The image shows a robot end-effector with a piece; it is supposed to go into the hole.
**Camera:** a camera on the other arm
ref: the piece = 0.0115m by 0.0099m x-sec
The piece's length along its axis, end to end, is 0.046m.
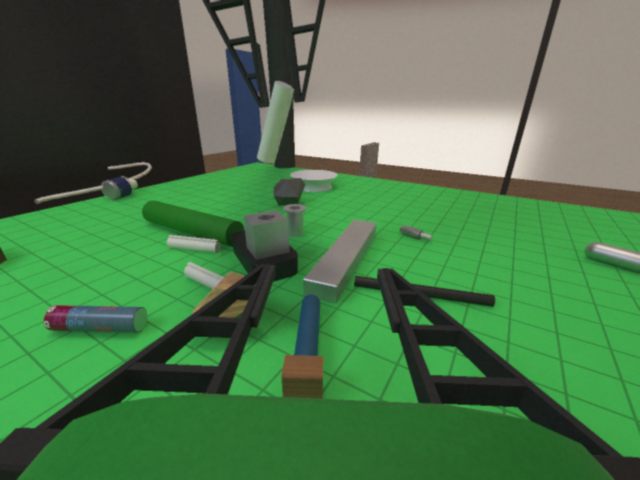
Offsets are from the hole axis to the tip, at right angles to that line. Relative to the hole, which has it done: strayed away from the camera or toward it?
toward
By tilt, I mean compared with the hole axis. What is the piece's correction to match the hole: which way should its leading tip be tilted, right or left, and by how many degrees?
Right, 17 degrees
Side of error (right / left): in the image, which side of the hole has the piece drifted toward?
Right
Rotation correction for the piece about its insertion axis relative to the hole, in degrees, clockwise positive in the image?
-37
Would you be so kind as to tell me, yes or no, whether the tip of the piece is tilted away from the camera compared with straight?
Yes
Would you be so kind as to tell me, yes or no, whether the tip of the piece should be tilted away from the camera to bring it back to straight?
No
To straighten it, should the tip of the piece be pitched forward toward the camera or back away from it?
The tip should be pitched forward toward the camera.
